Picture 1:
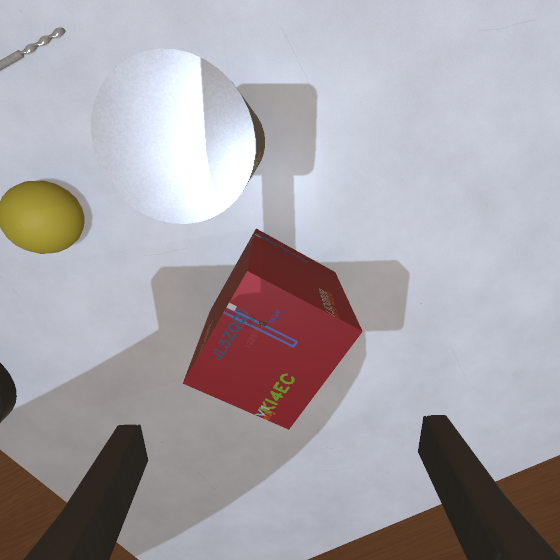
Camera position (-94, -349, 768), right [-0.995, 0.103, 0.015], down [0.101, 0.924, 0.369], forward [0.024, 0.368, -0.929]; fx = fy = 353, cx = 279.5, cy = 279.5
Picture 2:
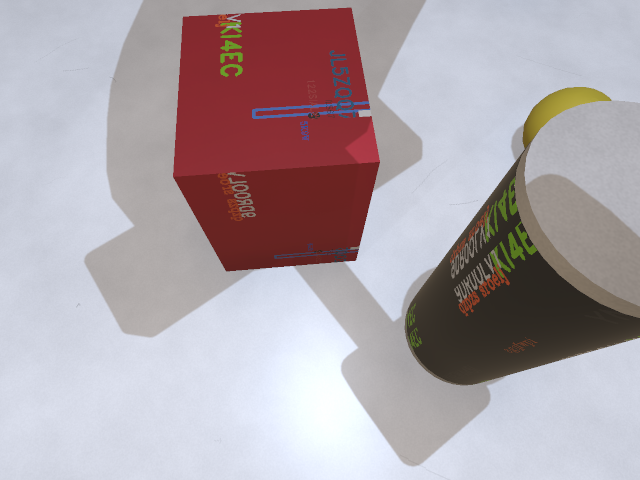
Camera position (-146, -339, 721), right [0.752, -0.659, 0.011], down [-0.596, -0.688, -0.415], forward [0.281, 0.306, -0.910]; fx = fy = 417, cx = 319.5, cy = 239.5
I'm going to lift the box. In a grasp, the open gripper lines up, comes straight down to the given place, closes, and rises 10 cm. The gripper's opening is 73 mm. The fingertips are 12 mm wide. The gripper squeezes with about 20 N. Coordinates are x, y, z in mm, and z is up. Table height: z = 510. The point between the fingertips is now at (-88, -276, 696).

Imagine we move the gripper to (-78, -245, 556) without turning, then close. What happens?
A finger hits the box on the way in.

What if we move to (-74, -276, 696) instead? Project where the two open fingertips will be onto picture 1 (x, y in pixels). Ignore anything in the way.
(91, 447) and (366, 439)

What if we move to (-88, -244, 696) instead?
(171, 524) and (415, 516)
